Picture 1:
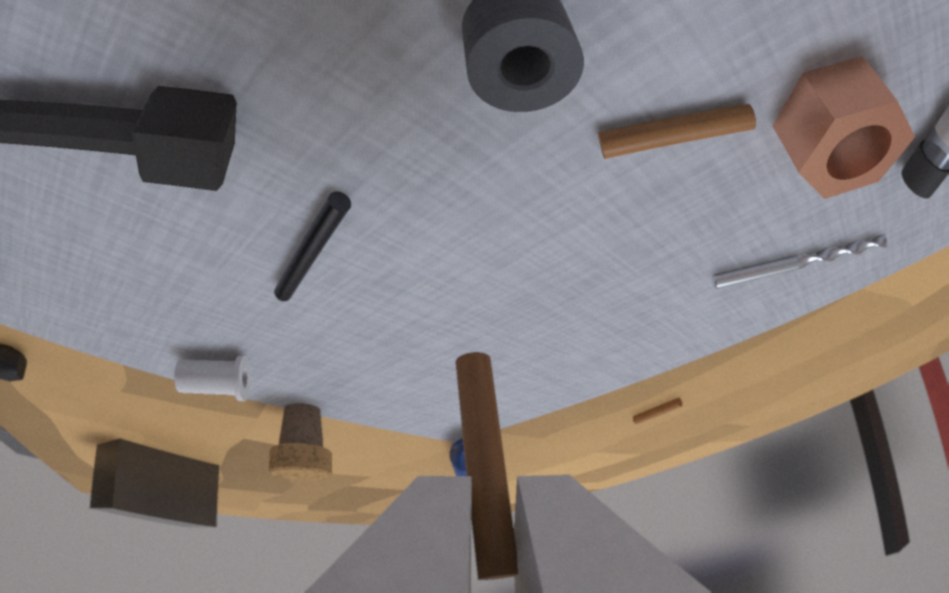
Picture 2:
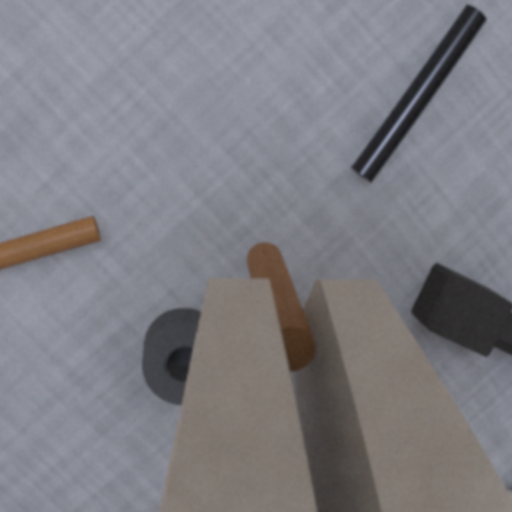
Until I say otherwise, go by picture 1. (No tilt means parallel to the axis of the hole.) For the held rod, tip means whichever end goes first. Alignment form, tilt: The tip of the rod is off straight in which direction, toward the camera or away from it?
The tip is off straight by 6° away from the camera.

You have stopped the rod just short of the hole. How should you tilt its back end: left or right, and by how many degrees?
Left, 2°

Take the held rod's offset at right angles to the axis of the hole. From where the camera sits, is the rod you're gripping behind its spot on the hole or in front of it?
Behind

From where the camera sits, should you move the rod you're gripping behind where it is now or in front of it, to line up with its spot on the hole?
In front

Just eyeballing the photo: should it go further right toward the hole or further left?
It should go further right.
